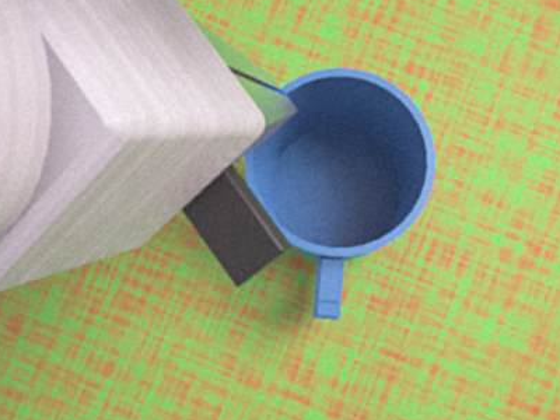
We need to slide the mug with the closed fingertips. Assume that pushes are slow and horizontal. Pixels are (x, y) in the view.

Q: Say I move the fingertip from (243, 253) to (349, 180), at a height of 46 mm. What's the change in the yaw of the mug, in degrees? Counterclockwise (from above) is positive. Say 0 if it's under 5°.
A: 0

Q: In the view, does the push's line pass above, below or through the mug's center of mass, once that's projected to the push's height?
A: Through it
